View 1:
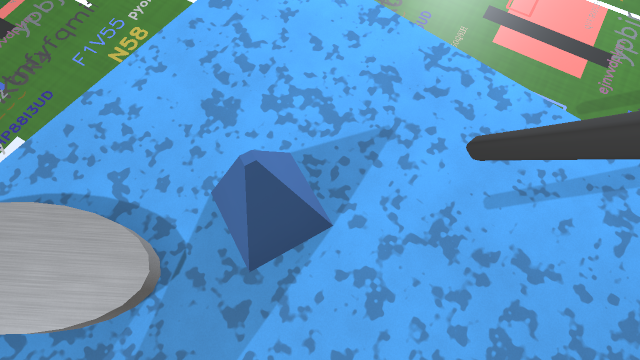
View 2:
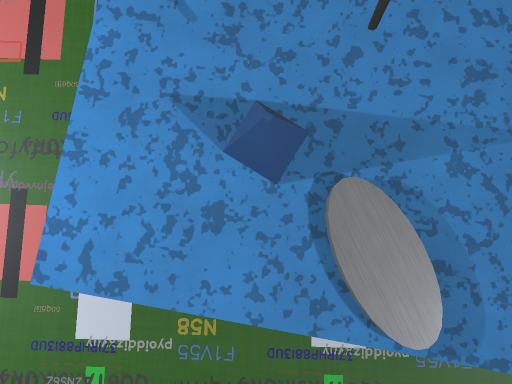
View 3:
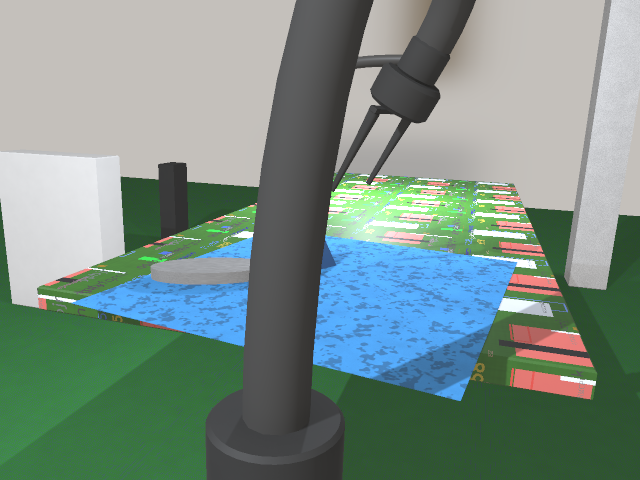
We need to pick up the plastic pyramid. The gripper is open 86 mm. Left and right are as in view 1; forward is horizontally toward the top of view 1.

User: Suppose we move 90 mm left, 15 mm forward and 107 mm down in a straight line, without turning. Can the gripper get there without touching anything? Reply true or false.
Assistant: false
